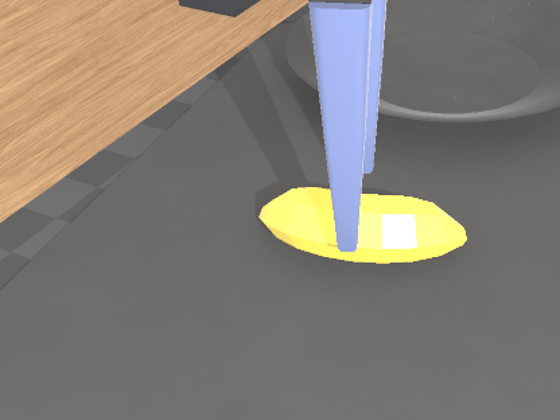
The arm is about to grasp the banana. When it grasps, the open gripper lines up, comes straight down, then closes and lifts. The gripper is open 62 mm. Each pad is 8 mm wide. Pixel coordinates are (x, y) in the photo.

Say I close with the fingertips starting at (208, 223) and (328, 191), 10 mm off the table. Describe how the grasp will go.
It slips out as the fingers close.
